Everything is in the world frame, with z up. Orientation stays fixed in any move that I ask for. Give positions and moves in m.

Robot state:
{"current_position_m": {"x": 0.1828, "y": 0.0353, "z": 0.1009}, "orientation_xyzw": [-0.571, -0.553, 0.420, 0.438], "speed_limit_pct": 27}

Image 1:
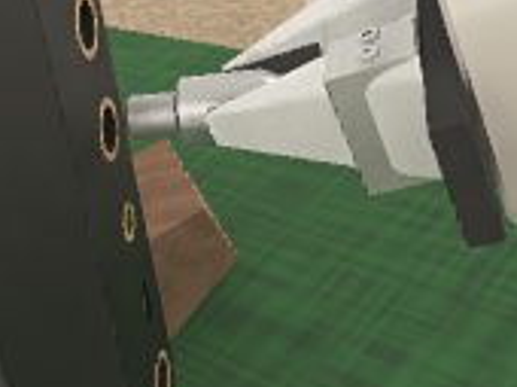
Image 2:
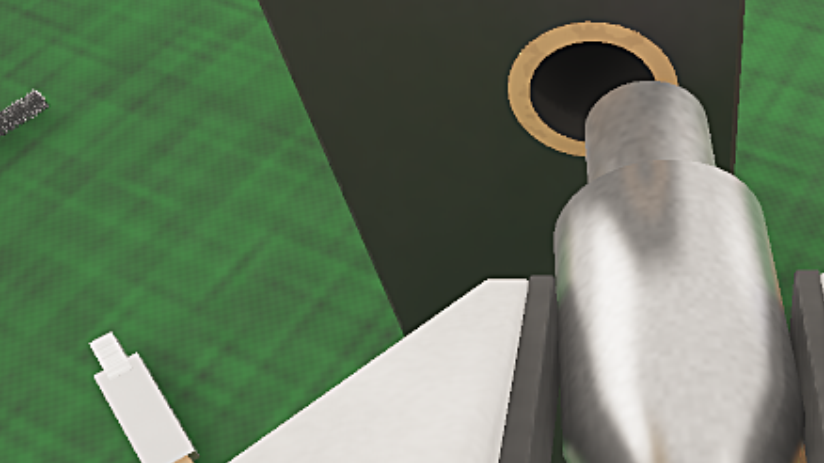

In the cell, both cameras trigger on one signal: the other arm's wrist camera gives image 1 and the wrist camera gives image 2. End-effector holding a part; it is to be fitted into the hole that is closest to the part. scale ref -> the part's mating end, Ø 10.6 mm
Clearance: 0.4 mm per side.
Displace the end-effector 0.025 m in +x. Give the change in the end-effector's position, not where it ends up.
{"x": 0.0250, "y": 0.0000, "z": 0.0000}
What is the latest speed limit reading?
27%
